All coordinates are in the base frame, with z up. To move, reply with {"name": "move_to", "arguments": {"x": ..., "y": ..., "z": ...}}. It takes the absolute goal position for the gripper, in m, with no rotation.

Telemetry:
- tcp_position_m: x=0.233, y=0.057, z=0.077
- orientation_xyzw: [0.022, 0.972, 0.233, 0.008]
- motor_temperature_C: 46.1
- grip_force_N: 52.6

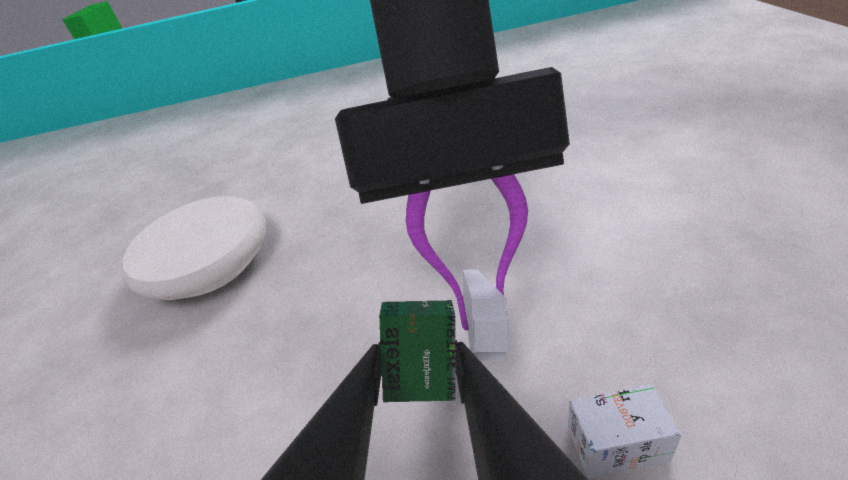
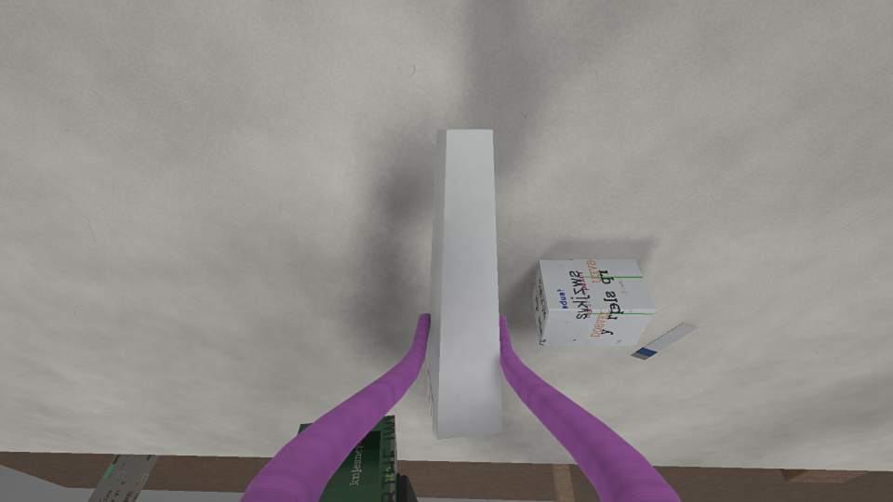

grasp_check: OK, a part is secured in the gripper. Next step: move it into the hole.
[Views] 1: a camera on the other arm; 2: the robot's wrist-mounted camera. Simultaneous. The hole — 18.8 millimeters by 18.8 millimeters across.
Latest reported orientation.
[0.022, 0.972, 0.233, 0.008]
